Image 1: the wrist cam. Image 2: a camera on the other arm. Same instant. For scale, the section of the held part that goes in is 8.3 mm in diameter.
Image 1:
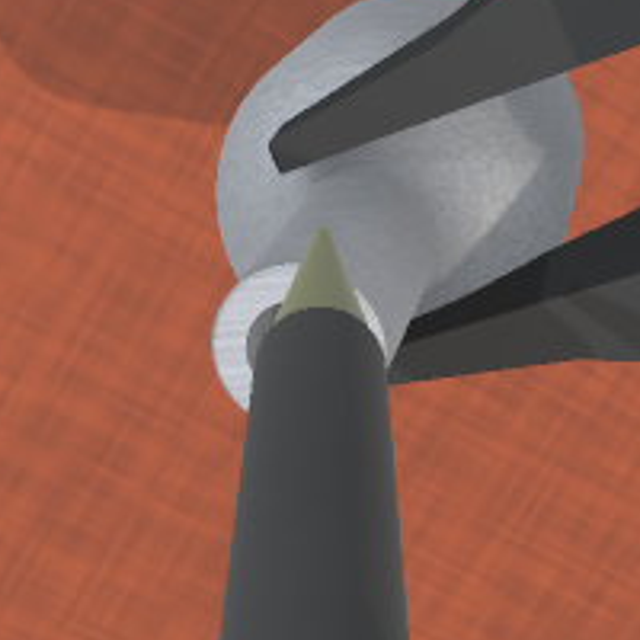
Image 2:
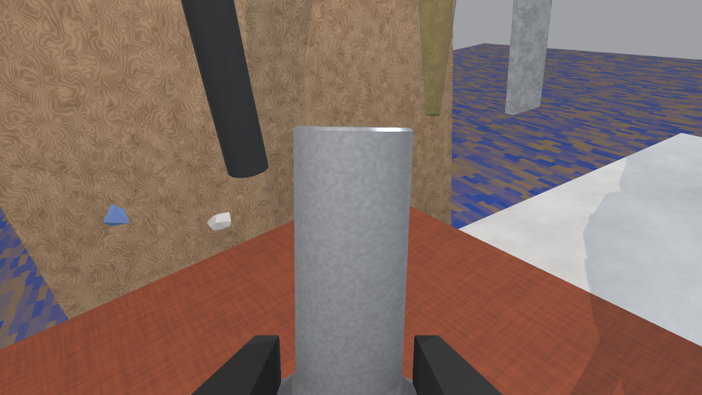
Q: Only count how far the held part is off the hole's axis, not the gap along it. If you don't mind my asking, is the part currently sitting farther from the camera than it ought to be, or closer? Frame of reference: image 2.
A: closer
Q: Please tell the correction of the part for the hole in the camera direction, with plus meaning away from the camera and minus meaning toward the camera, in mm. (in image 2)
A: +6 mm
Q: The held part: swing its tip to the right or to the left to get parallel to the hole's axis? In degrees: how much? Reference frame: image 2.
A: Left, 2.1°
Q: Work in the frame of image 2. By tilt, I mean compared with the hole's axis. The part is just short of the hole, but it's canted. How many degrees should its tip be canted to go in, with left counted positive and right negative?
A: +2.1°
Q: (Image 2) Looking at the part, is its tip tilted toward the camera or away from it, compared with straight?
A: away
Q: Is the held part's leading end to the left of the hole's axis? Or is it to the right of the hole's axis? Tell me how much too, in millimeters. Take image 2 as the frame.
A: Right, 10 mm
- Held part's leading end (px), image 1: (322, 236)
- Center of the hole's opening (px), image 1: (297, 351)
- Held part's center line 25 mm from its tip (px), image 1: (321, 322)
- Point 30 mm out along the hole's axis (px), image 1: (214, 484)
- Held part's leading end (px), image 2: (433, 114)
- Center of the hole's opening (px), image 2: (353, 126)
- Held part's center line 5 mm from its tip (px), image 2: (434, 70)
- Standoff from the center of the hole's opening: 2 mm
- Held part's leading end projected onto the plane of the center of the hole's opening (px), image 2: (432, 128)
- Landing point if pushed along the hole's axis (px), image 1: (326, 232)
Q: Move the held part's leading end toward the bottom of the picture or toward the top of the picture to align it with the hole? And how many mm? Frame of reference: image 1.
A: Down, 11 mm
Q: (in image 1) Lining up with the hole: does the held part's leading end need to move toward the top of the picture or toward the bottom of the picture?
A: Down
